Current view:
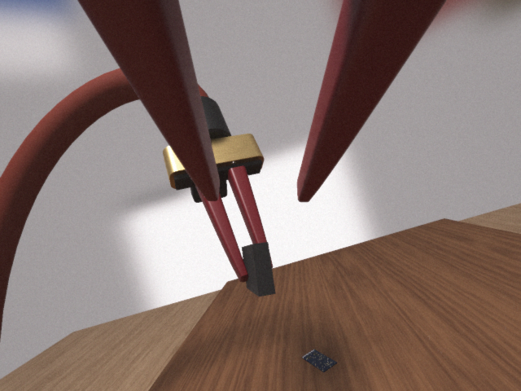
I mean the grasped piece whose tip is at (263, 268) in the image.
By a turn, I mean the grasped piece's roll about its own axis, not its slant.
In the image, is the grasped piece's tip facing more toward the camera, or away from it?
Toward
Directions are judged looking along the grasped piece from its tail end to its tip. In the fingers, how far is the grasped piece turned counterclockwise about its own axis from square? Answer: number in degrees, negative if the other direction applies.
8
